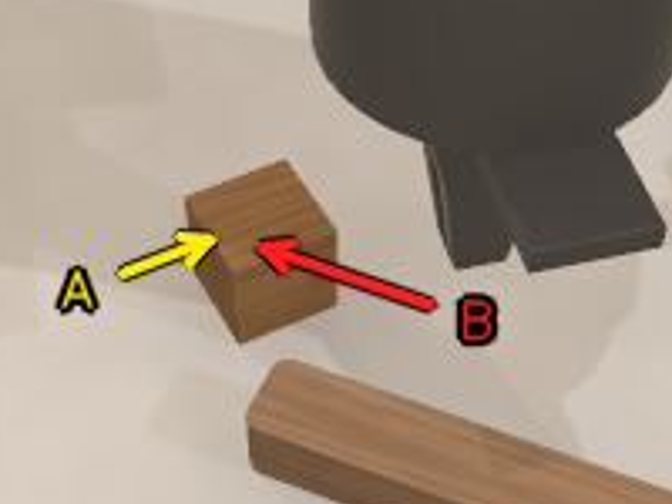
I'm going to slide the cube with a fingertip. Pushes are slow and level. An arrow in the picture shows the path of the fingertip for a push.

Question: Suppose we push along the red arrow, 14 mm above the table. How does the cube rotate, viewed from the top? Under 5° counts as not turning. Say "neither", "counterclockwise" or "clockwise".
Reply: counterclockwise
